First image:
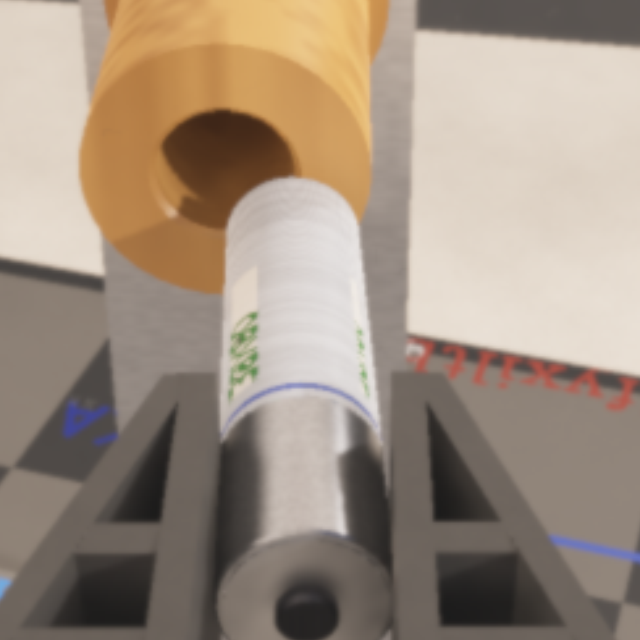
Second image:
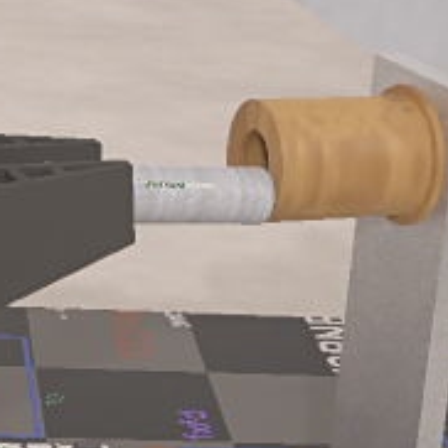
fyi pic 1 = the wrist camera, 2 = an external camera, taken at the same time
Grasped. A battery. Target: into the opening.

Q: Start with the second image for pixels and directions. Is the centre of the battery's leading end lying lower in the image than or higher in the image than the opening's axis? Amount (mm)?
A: 6.5 mm lower
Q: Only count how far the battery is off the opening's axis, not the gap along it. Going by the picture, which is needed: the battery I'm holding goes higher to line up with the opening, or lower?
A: higher
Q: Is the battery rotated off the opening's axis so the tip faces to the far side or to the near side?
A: far side
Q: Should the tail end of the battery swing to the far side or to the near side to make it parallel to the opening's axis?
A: far side
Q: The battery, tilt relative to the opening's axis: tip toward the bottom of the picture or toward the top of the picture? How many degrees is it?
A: 3.3 degrees down
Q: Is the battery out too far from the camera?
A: No
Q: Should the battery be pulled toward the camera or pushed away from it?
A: pushed
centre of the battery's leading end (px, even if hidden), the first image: [292, 233]
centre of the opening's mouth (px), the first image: [224, 174]
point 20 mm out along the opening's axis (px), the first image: [205, 325]
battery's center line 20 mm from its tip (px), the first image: [297, 372]
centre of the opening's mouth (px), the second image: [253, 161]
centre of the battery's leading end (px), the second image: [261, 196]
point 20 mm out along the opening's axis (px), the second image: [155, 165]
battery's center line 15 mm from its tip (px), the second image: [190, 195]
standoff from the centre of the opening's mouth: 0.6 mm
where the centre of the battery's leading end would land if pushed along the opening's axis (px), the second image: [264, 196]
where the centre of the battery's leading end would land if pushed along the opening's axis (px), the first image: [292, 230]
